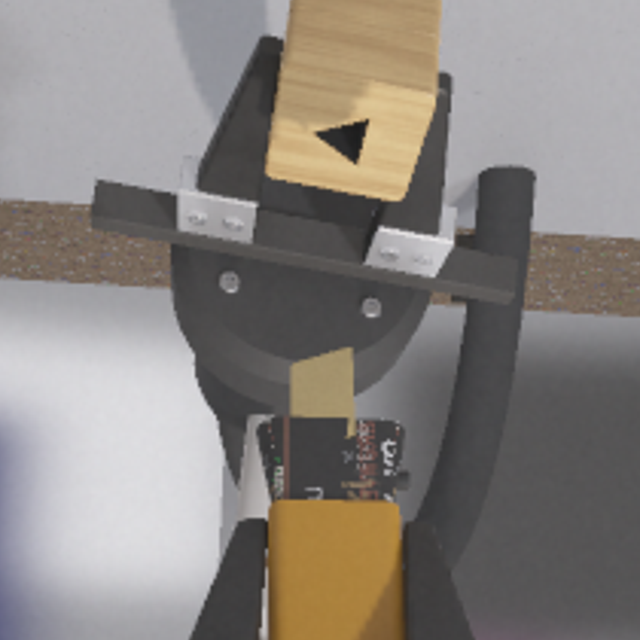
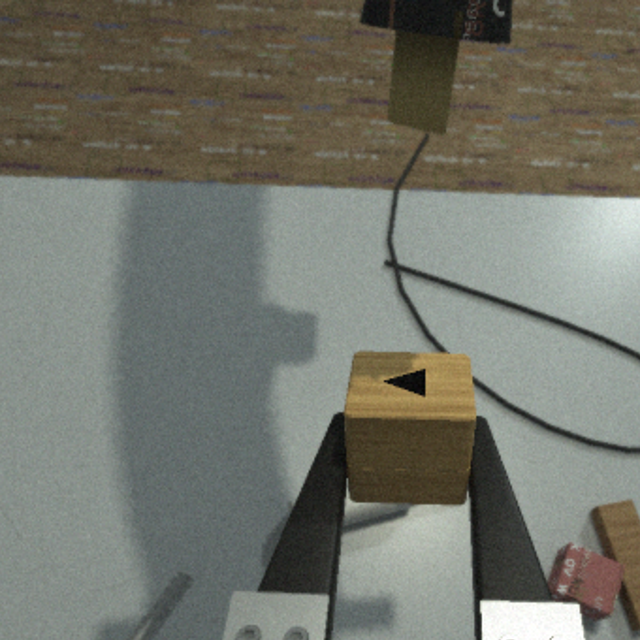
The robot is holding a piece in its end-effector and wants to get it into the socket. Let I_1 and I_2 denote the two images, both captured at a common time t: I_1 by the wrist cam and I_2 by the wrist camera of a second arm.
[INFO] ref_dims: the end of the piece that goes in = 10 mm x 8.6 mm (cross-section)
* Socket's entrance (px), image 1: (346, 139)
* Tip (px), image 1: (329, 364)
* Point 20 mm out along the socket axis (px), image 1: (336, 231)
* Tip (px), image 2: (423, 126)
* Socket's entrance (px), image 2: (410, 382)
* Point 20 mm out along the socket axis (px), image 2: (413, 290)
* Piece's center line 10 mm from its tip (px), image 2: (433, 50)
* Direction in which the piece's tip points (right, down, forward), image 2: [-0.11, 0.76, 0.64]
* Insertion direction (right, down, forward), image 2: [-0.01, 0.76, 0.65]
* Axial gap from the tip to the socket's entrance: 46.6 mm
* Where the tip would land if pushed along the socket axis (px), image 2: (415, 377)
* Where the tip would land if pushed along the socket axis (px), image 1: (352, 133)
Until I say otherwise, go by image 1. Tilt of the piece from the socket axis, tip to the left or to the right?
Left
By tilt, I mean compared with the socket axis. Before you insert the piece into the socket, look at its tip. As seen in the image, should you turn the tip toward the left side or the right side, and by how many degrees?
The right side, 6 degrees
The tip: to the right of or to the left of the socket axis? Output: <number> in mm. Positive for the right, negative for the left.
1.0
